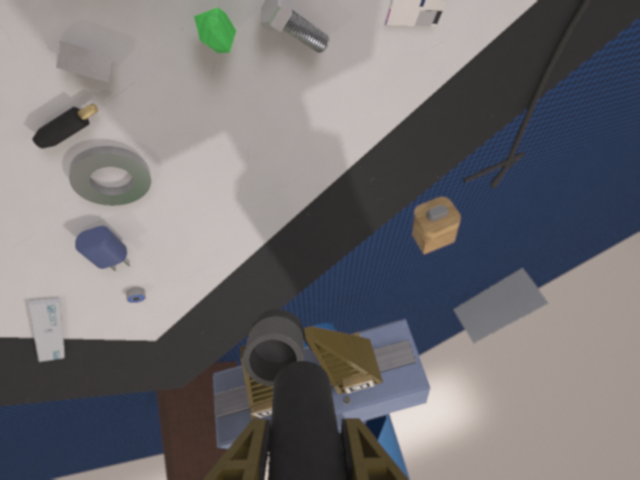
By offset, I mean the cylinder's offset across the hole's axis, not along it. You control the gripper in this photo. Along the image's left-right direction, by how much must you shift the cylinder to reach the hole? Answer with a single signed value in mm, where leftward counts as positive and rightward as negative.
+11.2 mm
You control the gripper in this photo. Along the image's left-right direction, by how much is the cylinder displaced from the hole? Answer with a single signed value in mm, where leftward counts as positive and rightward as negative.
-11.2 mm
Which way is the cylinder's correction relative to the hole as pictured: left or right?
Left
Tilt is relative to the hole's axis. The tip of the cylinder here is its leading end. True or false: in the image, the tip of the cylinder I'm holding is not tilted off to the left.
False
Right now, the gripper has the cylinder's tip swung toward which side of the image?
Left
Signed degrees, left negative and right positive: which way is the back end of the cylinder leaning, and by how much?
+3°
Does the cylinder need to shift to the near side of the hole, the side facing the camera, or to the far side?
far
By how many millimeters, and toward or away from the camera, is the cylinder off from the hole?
9.7 mm toward the camera.
